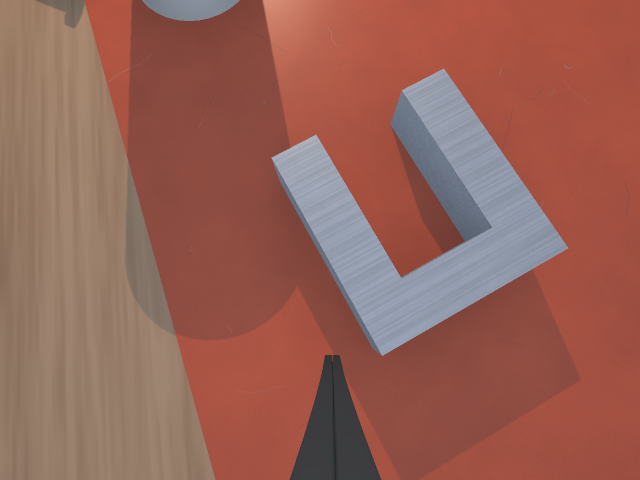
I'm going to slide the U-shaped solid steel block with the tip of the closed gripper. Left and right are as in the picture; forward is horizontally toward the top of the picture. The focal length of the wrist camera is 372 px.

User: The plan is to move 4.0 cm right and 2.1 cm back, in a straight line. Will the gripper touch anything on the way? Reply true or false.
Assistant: false

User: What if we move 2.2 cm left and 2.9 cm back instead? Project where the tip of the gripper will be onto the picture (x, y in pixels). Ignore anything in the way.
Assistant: (281, 436)
